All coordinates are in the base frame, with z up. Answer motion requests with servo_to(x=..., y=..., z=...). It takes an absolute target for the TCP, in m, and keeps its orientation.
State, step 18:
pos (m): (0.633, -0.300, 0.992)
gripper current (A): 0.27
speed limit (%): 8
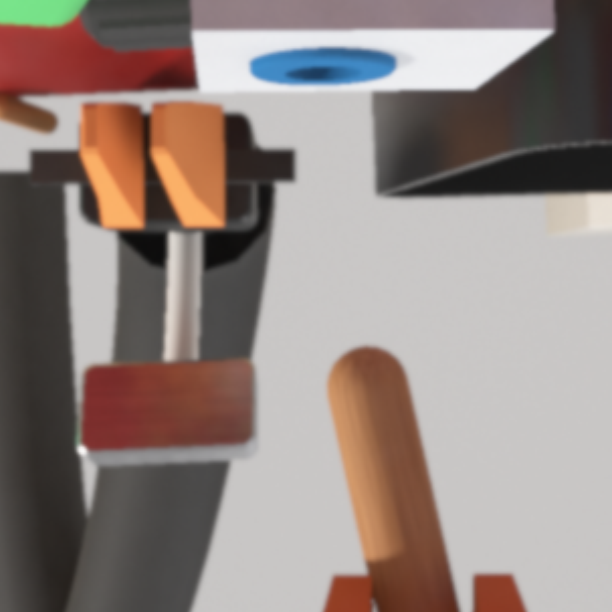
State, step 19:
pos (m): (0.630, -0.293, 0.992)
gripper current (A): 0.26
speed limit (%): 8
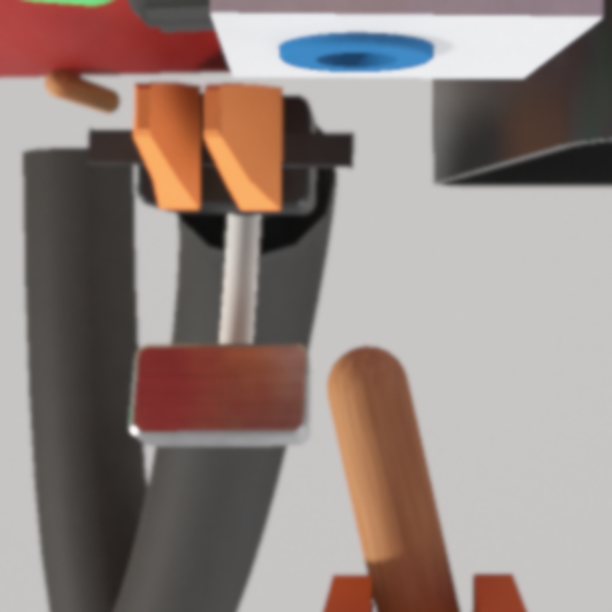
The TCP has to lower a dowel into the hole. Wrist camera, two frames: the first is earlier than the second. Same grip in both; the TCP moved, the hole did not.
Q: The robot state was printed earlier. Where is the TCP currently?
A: (0.630, -0.293, 0.992)
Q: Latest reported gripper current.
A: 0.26 A
